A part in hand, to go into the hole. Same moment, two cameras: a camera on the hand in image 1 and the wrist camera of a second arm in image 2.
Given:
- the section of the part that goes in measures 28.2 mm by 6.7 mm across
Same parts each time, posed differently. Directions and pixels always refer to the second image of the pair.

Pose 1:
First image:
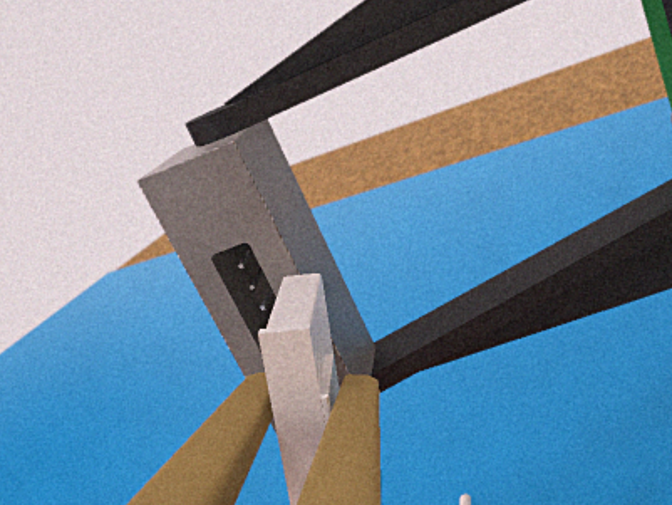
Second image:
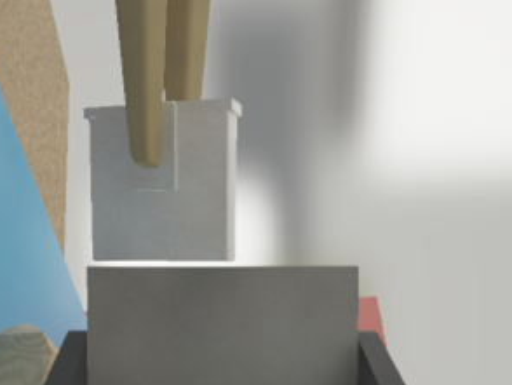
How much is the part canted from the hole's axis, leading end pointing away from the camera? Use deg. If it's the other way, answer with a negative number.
4
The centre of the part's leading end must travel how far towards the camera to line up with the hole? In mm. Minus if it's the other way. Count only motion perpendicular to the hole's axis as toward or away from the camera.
-5
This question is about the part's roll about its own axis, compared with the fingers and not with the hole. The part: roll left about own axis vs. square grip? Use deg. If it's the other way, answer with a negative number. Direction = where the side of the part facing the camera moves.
-5
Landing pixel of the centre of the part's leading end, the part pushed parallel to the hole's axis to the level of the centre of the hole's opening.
[163, 266]

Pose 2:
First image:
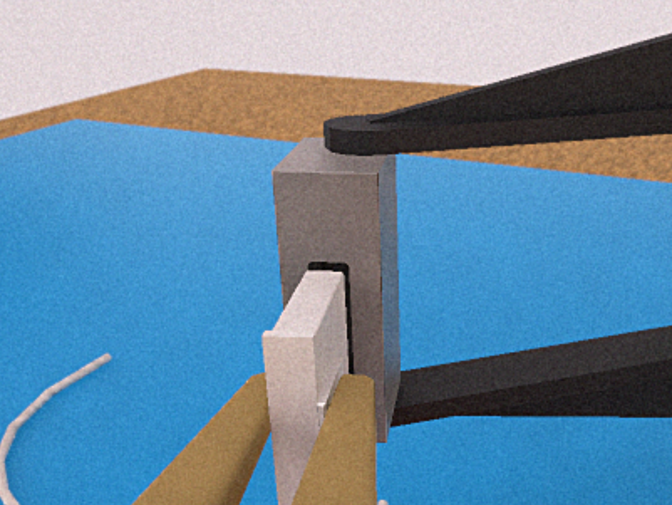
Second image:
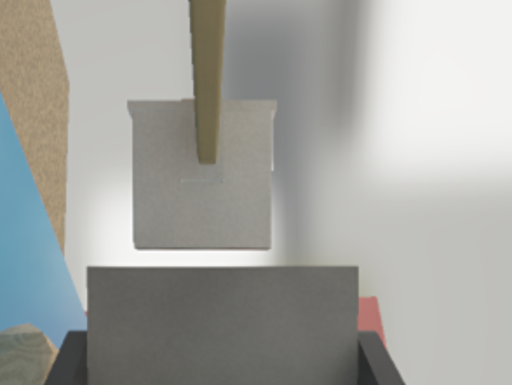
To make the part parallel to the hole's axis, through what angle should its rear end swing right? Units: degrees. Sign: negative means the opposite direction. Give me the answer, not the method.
0
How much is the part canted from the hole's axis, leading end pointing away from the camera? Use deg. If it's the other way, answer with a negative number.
0
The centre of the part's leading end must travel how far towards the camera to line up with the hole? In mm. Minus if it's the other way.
0
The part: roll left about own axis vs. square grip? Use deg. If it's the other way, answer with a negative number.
0
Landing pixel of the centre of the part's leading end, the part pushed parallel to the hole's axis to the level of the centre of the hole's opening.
[202, 266]
